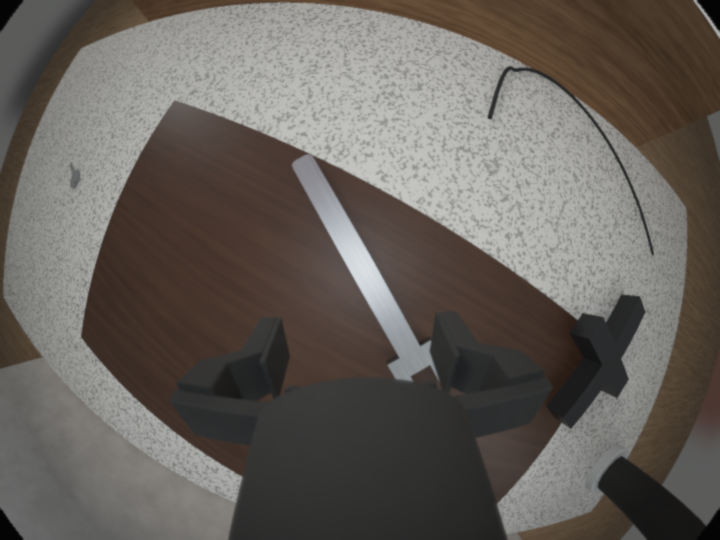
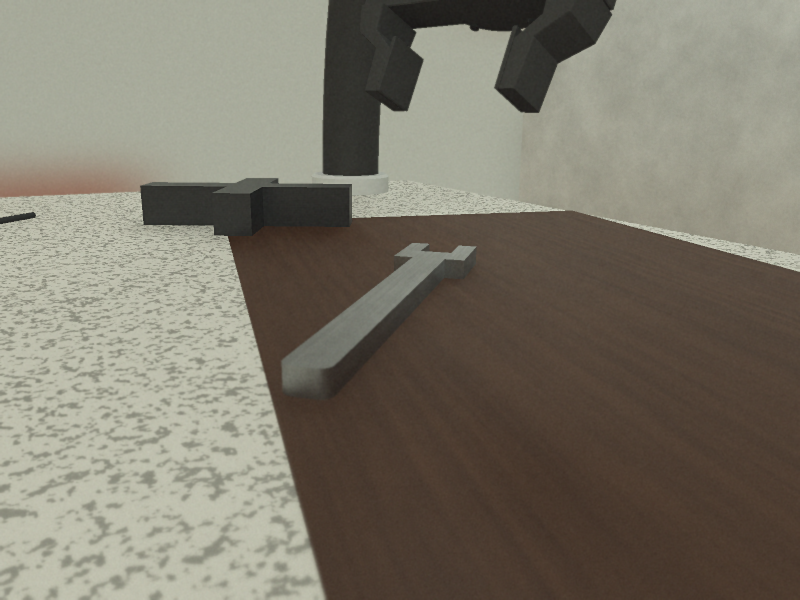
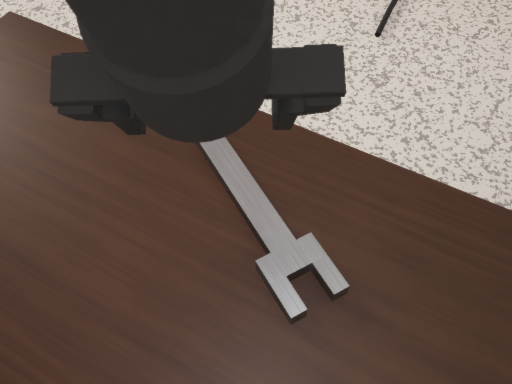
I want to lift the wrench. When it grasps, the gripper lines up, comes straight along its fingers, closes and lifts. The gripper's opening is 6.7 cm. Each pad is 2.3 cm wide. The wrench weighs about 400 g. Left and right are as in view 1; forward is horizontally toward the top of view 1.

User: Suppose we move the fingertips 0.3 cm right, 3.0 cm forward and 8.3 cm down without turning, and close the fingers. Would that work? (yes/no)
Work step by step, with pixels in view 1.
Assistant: Open fingertips: (317, 271) and (405, 268)
Their height above the table: 1.3 cm
Way in: clear.
The fingers overlap it by 0.3 cm from their tips.
They meet a corner or a slope.
That's too steep for friction to hold.
Answer: no
